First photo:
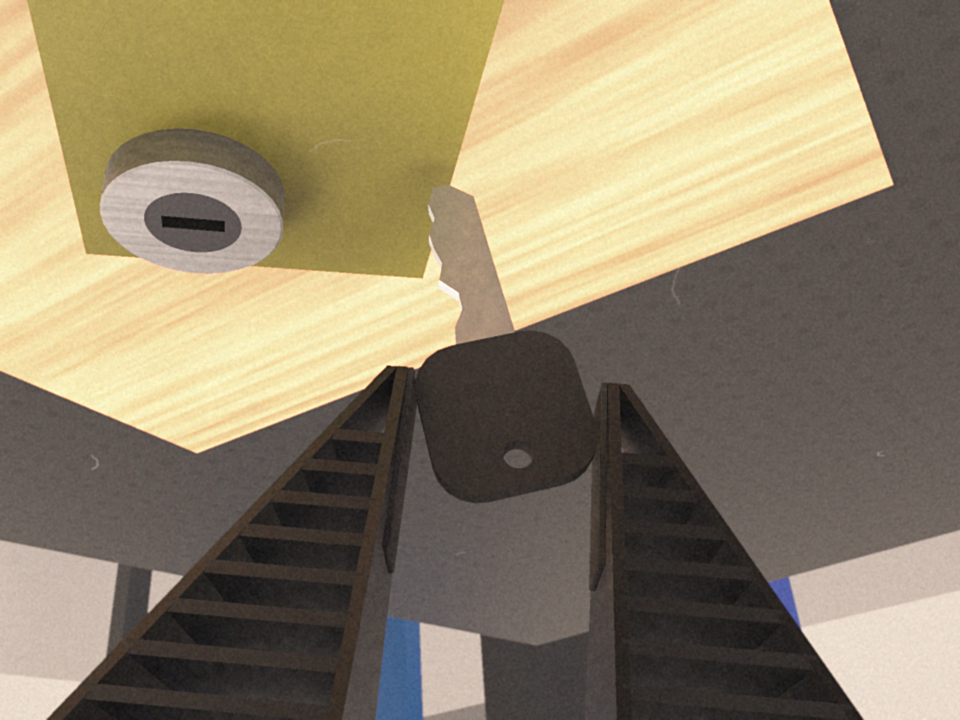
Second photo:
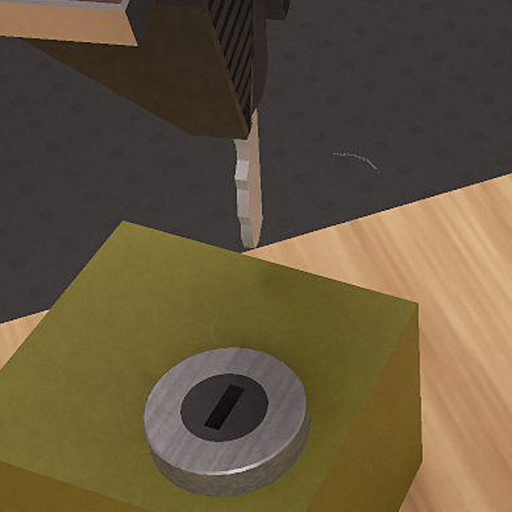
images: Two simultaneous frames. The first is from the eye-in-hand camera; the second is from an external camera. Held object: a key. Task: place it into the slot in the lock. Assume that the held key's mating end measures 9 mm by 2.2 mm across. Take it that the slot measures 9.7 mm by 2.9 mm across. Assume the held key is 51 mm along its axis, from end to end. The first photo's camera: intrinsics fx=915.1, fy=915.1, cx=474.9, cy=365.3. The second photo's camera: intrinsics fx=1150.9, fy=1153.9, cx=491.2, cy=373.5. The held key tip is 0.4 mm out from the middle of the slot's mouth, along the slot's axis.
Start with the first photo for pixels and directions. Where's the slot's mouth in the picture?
(193, 223)

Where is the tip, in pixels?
(441, 190)

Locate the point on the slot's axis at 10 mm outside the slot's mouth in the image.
(187, 274)

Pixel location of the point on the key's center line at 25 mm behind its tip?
(479, 325)

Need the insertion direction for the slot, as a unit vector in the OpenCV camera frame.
[-0.07, -0.86, 0.50]

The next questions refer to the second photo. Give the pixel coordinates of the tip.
(251, 243)

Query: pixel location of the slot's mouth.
(224, 407)

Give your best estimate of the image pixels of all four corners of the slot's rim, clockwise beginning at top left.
(230, 384), (245, 388), (218, 430), (203, 425)

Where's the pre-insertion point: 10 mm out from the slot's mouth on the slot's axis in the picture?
(215, 369)

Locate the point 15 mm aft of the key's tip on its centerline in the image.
(247, 176)

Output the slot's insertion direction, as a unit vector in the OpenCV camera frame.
[-0.03, 0.64, 0.77]

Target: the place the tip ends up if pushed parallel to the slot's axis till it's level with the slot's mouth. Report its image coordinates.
(251, 245)

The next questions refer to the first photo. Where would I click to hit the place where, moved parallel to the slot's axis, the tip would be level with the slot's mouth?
(440, 188)

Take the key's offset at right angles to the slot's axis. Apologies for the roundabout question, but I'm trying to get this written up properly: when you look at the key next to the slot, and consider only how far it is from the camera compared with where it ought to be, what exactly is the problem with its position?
It's too close to the camera

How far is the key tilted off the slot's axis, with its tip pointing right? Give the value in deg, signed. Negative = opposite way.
-10

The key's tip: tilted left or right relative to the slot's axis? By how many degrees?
10° left

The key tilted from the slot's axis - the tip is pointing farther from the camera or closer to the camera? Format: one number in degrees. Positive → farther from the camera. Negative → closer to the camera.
0

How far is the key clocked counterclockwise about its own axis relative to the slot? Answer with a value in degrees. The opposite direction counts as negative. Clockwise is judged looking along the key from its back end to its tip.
+12

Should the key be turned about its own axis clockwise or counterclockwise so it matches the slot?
Clockwise

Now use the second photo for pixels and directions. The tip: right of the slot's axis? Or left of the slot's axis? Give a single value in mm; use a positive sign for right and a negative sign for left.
+11
